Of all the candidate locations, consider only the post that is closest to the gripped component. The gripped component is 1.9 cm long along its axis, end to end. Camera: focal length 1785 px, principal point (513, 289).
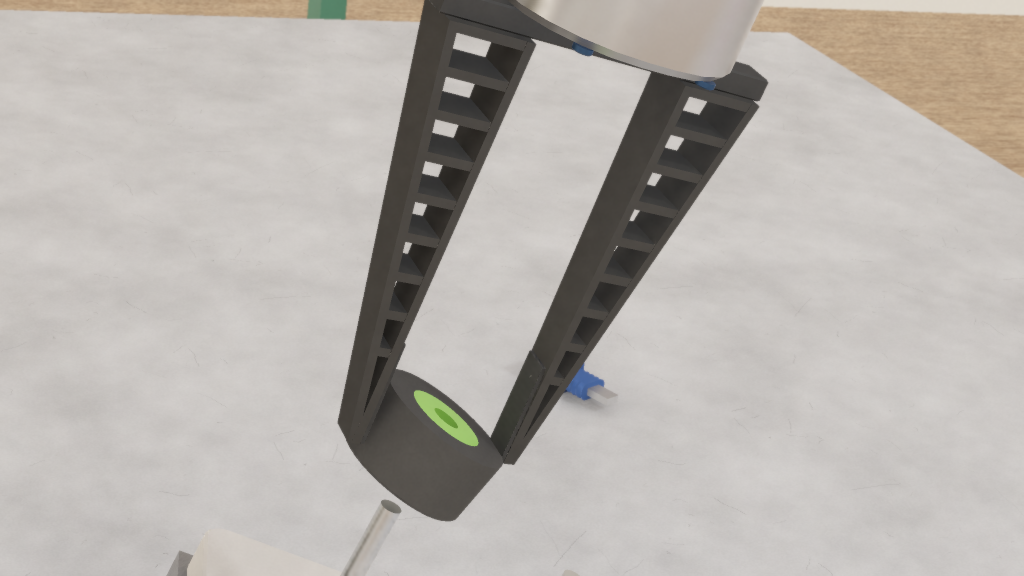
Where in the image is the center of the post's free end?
(391, 506)
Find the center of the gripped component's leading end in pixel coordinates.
(399, 472)
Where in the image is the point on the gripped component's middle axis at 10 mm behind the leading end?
(423, 444)
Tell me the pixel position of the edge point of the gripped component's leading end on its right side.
(455, 519)
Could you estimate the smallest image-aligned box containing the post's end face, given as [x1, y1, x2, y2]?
[381, 499, 401, 513]
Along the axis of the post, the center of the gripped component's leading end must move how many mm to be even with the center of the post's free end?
10 mm
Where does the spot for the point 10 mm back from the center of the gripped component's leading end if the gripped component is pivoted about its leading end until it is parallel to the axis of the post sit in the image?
(417, 441)
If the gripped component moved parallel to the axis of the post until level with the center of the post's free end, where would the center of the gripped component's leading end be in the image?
(382, 504)
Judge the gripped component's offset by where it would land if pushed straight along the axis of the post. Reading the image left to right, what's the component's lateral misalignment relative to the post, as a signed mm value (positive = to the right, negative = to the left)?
-2 mm
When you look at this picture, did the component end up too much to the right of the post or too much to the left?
left
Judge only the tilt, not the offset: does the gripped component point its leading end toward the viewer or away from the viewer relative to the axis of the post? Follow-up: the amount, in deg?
Toward, 7 degrees
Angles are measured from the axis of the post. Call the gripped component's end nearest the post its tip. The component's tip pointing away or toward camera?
toward
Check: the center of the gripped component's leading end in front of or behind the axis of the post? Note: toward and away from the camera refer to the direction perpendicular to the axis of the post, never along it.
In front
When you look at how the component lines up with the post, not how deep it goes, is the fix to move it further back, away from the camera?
Yes
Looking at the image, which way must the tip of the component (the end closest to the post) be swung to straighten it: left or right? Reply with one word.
right
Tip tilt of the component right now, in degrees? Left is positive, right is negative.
+11°
